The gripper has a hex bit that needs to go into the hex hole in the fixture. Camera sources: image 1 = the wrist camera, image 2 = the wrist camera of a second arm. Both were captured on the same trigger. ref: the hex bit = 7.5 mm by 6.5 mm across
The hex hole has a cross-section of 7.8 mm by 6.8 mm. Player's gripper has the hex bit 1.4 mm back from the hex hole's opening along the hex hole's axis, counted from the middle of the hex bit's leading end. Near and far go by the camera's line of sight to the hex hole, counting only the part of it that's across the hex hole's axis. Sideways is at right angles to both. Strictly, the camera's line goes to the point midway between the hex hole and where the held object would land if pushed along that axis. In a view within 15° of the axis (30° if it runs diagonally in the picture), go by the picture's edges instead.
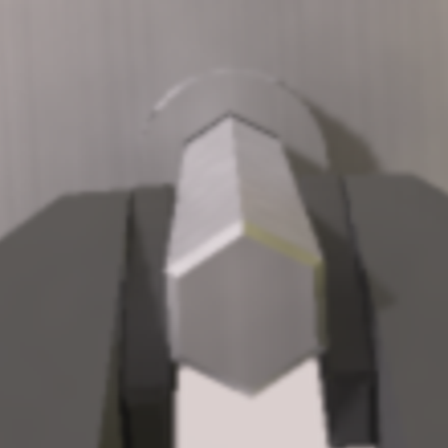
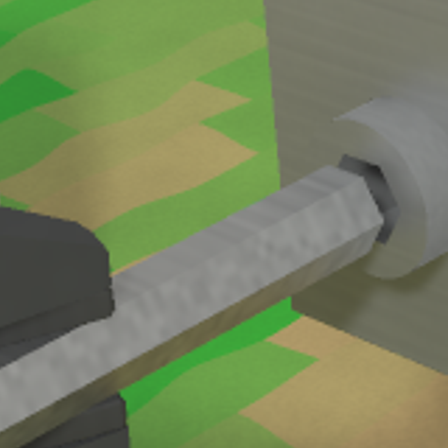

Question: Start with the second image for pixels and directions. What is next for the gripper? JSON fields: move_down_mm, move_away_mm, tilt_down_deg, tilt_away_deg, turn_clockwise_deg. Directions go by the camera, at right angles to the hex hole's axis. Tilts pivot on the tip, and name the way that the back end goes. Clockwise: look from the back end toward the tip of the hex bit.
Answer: {"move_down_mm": -0.1, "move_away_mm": 0.0, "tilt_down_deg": 0, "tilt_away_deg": 0, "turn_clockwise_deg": 0}
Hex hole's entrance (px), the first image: (232, 167)
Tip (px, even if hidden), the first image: (233, 168)
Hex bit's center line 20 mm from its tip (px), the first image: (237, 212)
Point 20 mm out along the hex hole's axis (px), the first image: (235, 210)
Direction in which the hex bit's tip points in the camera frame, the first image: [-0.08, -0.02, 1.00]
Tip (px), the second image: (352, 206)
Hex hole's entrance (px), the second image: (364, 199)
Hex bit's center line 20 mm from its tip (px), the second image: (164, 307)
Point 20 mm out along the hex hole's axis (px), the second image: (177, 298)
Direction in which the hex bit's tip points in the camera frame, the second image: [0.72, -0.29, 0.63]
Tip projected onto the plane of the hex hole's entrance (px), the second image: (365, 199)
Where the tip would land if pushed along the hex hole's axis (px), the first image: (233, 166)
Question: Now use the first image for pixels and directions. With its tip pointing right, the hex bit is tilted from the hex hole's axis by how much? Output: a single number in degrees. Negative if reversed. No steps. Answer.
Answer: 0
